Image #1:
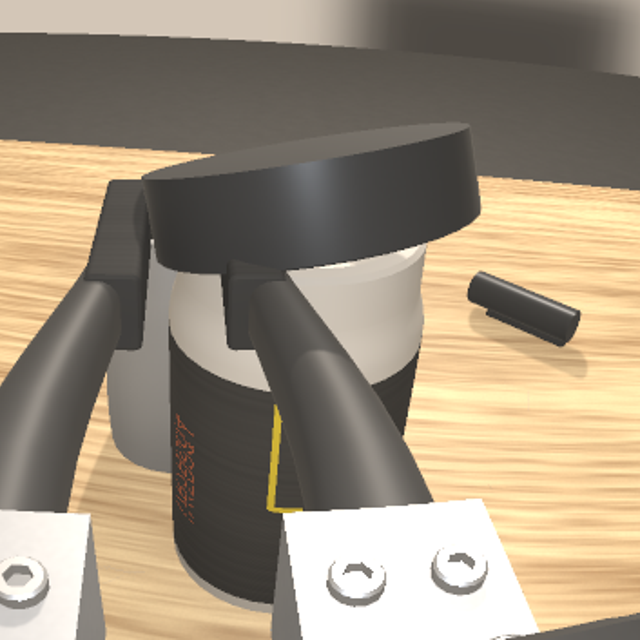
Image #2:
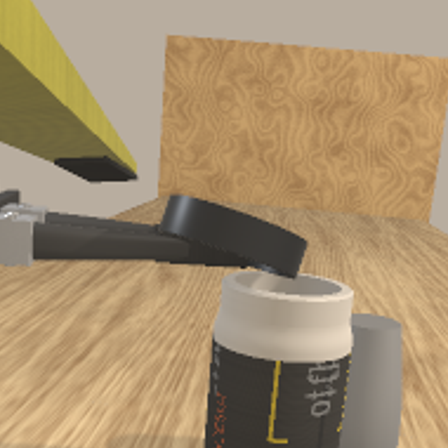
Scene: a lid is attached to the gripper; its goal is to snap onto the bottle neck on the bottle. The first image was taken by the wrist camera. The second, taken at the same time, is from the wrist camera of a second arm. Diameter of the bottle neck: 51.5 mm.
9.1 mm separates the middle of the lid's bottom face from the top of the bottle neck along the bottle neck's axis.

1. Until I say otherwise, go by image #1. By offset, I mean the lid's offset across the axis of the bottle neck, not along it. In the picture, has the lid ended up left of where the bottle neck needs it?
No

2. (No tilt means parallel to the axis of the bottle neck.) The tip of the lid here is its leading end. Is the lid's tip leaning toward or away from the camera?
It's leaning toward the camera.

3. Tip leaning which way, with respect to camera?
Toward the camera.

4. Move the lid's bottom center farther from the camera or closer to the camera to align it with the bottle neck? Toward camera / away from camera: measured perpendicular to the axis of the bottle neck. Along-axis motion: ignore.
Farther

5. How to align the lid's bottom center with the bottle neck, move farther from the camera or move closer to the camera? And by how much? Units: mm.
Farther, 24.4 mm

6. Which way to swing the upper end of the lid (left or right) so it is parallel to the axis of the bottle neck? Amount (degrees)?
Right, 13°
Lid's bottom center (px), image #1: (318, 230)
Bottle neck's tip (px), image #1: (303, 221)
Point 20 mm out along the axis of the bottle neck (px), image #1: (309, 127)
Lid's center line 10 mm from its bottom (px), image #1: (309, 173)
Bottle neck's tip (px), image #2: (288, 283)
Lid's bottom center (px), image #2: (227, 255)
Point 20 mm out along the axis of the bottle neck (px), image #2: (293, 232)
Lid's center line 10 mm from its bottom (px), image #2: (235, 230)
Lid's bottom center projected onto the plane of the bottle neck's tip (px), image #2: (225, 278)
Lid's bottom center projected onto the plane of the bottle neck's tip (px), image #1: (314, 277)
